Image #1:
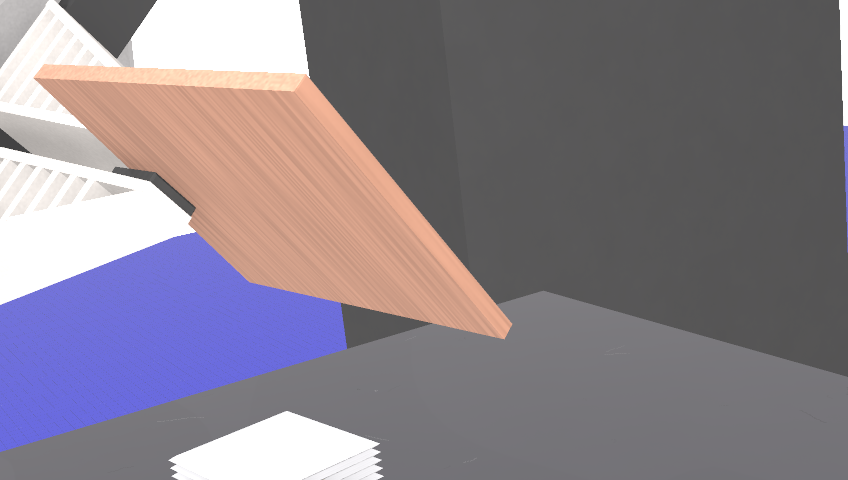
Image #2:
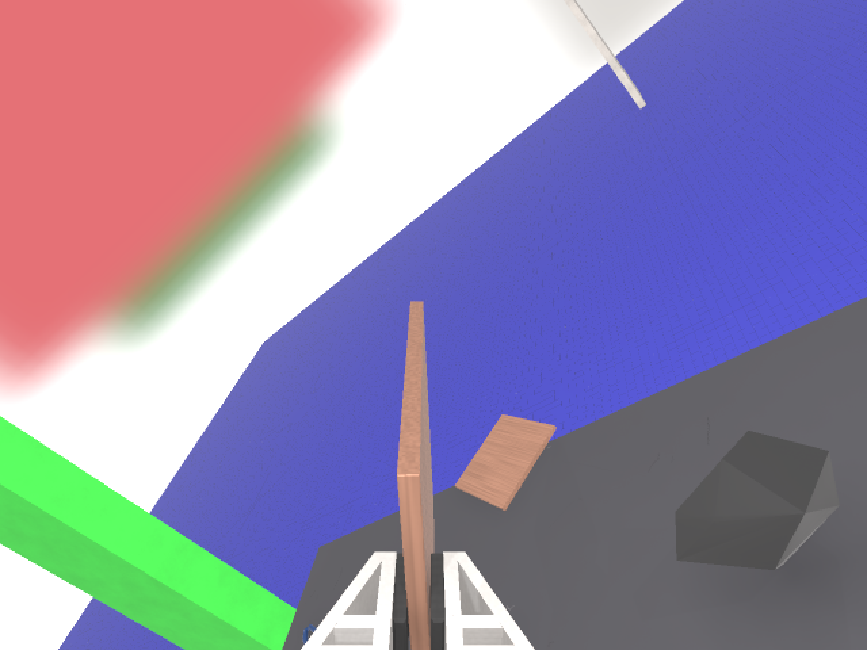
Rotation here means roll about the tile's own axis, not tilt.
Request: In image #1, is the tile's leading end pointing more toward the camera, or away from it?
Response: Toward
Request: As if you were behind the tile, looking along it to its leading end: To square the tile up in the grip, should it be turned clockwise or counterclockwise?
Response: Clockwise
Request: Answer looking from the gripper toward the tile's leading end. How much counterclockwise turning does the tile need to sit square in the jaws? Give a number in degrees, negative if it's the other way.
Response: -3
